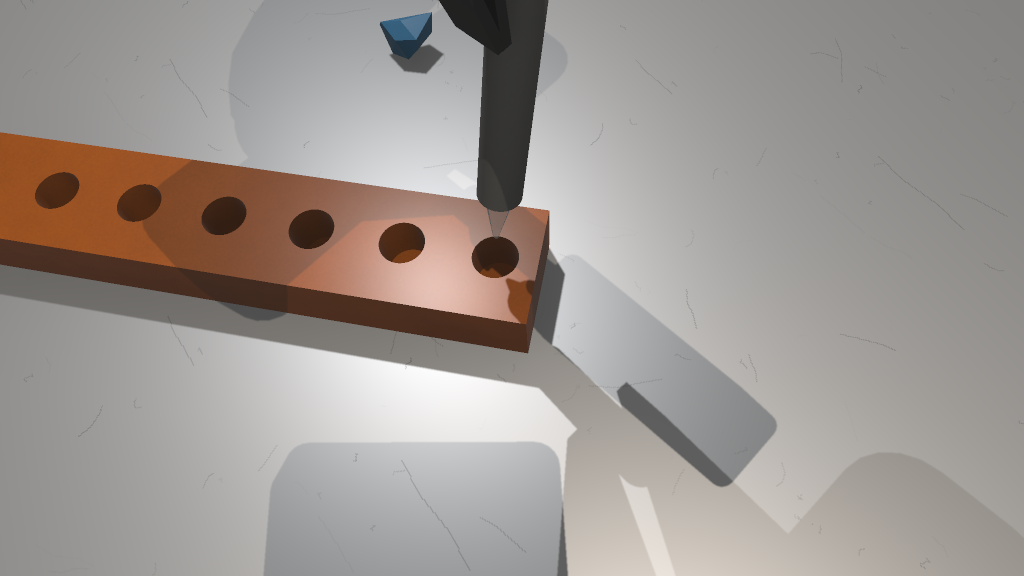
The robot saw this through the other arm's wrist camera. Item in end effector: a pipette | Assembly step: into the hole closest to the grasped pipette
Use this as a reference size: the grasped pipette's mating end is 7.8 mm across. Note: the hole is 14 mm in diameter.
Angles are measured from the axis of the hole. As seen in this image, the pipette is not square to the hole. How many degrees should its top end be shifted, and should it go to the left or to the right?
8 degrees, to the left
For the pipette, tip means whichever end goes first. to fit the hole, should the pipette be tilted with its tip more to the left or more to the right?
right
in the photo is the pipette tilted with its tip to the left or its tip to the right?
left
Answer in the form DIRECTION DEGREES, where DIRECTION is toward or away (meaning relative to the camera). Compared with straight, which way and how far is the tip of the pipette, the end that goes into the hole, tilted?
toward 6
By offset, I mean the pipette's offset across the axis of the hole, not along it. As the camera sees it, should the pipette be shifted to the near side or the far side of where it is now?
the far side
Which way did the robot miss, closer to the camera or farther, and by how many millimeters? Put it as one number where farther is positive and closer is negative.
-1.3 mm
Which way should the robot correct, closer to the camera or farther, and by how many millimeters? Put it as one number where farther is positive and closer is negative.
+1.3 mm
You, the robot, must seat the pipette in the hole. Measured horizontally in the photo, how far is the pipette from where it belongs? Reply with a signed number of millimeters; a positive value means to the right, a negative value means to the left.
+0.9 mm
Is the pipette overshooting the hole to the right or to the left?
right
